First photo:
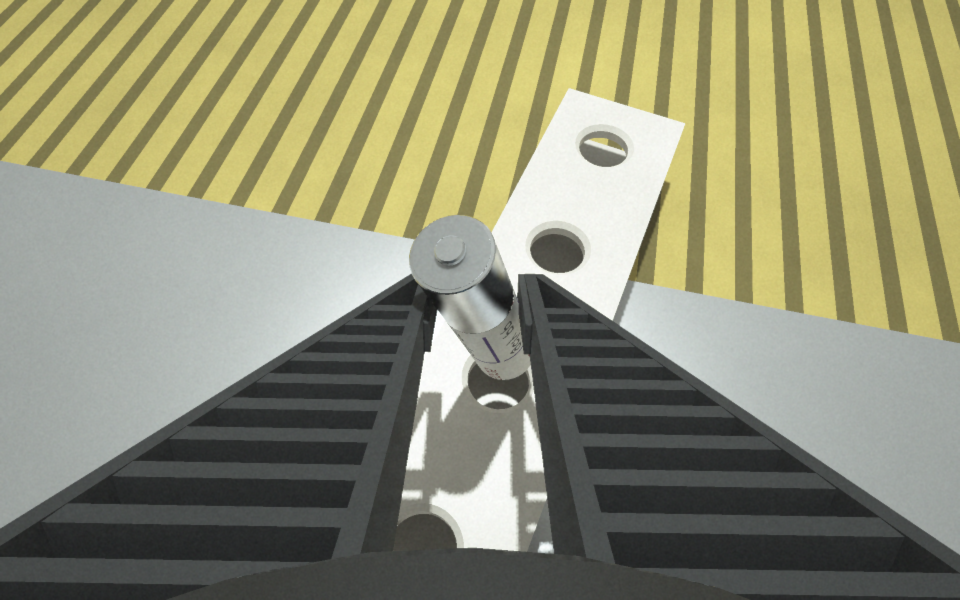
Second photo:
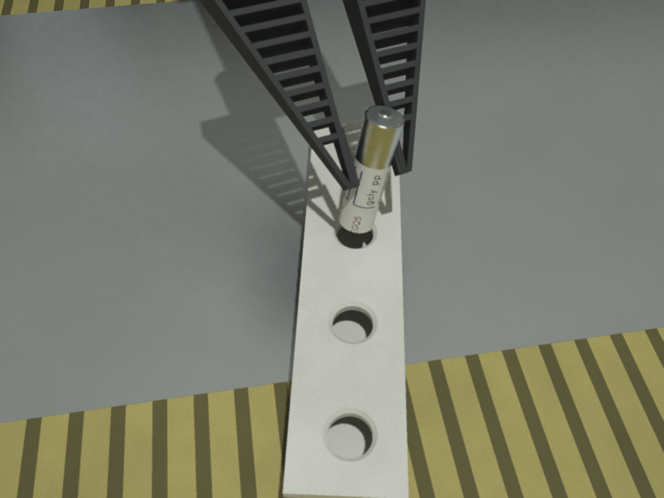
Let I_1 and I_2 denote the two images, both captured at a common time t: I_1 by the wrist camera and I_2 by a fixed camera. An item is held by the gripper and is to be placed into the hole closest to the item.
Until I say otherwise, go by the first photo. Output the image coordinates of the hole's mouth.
(498, 377)
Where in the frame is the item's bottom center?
(505, 350)
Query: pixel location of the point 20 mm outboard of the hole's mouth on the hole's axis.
(502, 342)
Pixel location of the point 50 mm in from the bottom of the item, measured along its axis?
(451, 252)
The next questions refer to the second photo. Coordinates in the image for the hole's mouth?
(355, 231)
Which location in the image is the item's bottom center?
(355, 221)
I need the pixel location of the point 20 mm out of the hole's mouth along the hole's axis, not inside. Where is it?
(357, 200)
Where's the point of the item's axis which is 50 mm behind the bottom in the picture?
(385, 115)
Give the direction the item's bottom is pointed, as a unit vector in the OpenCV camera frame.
[-0.18, 0.71, 0.69]
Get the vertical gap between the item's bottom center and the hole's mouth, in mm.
10.1 mm
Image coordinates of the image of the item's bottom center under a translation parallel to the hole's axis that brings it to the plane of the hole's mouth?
(354, 236)
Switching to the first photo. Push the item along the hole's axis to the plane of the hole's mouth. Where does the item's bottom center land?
(503, 367)
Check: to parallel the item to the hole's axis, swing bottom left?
Yes
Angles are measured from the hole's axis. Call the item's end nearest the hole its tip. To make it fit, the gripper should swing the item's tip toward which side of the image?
Left
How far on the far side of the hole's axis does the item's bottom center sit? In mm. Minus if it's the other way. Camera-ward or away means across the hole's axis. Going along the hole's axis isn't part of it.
2.7
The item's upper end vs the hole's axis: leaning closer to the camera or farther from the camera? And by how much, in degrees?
Closer, 7.7°
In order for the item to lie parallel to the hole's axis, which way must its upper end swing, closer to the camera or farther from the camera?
Farther
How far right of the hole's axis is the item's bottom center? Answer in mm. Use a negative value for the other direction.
0.8
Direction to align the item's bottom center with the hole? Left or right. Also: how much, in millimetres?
Left, 0.8 mm
